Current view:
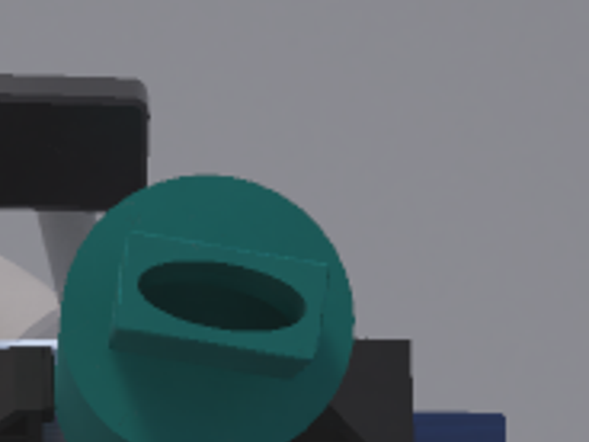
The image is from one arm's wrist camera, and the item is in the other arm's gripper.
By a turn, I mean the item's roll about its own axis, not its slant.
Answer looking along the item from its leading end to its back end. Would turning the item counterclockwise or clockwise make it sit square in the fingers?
Counterclockwise
